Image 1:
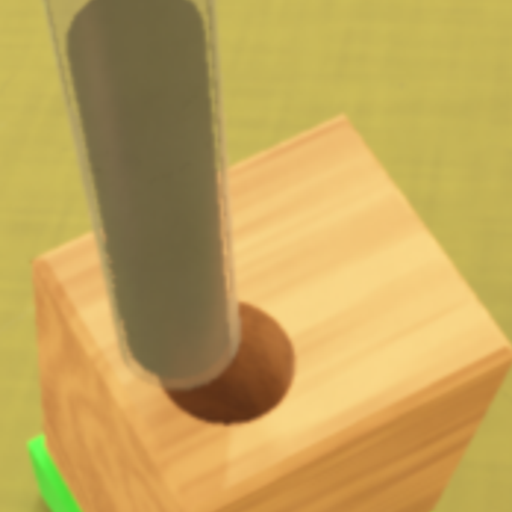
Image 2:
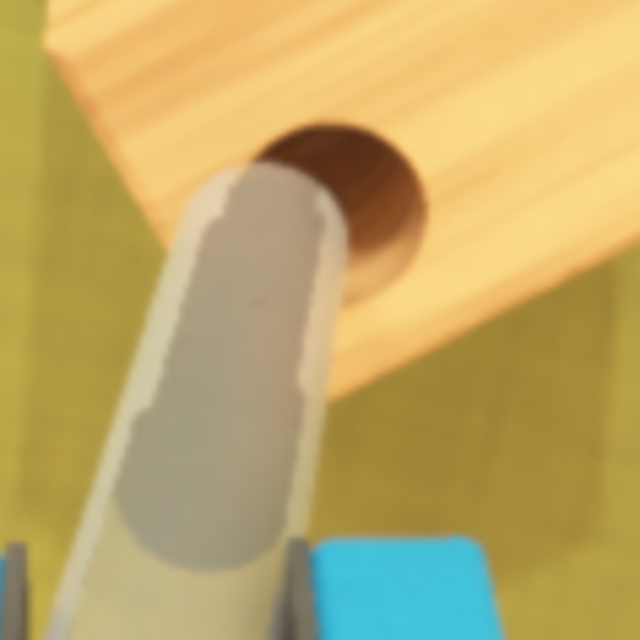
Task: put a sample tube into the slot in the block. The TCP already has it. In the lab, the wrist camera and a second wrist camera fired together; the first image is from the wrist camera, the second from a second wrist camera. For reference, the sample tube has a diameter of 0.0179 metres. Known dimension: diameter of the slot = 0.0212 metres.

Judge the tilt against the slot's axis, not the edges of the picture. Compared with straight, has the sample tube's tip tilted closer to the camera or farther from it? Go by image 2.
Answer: Farther from the camera.
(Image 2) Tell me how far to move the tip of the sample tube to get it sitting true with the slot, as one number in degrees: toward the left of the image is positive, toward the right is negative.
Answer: 7°
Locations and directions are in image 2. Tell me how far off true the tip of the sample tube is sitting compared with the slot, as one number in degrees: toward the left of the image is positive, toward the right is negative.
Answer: -7°
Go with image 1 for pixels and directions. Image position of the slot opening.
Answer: [225, 361]
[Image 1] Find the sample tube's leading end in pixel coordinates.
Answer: [178, 338]
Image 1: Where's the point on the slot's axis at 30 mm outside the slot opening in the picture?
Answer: [243, 255]
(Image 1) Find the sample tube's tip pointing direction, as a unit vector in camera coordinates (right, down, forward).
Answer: [0.12, 0.41, 0.91]
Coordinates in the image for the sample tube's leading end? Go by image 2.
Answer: [263, 243]
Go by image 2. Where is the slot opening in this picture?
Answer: [329, 217]
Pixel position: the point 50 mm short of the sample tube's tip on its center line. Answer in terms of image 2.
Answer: [219, 425]
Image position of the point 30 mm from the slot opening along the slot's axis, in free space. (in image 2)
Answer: [350, 323]
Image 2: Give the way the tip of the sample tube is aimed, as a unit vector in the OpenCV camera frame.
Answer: [0.06, -0.41, 0.91]
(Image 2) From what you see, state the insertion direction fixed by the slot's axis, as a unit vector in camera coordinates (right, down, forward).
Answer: [-0.06, -0.44, 0.90]
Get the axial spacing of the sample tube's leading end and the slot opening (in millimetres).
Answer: 7.4 mm
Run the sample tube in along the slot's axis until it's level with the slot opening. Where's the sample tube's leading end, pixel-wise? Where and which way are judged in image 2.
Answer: [259, 219]
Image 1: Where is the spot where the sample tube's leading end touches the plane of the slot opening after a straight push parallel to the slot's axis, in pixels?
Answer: [176, 362]
